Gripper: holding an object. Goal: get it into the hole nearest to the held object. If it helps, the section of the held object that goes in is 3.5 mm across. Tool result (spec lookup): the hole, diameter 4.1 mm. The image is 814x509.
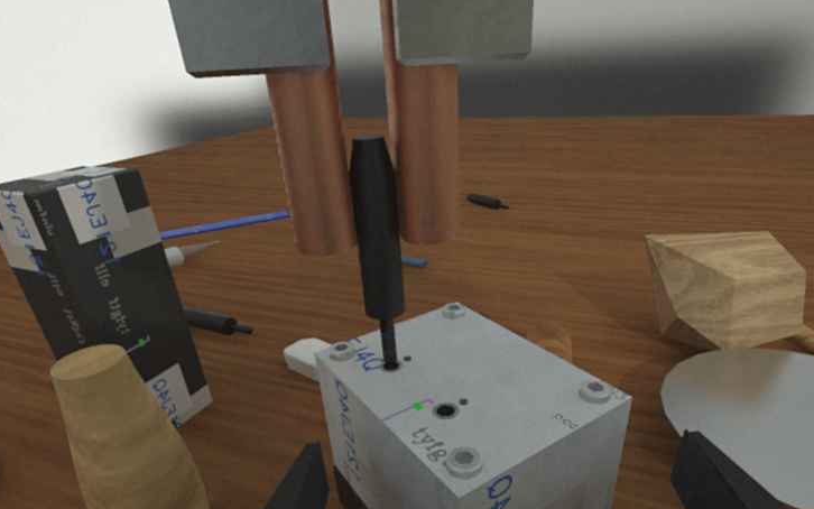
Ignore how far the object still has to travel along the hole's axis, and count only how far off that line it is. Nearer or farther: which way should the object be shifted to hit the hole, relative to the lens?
Nearer
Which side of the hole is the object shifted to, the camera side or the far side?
The far side, 2.1 mm.
